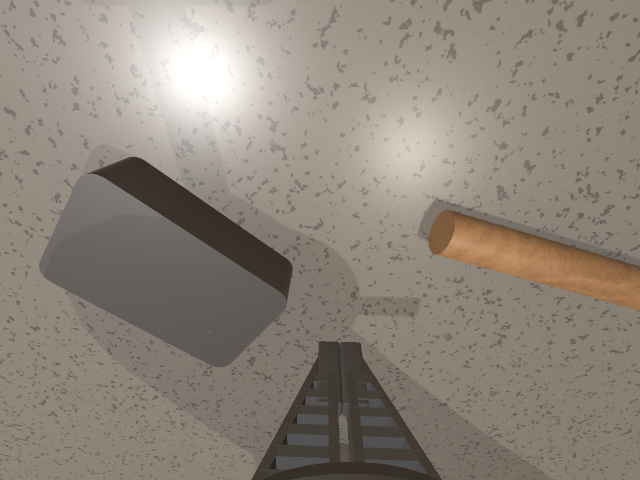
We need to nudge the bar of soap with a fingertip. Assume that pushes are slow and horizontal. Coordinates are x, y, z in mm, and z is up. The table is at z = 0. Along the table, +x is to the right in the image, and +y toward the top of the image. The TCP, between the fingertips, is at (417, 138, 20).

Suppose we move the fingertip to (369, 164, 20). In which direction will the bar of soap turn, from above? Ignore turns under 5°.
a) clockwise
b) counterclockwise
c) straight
c

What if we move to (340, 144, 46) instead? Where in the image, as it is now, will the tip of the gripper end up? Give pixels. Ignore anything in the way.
(137, 387)

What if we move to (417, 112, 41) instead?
(339, 428)
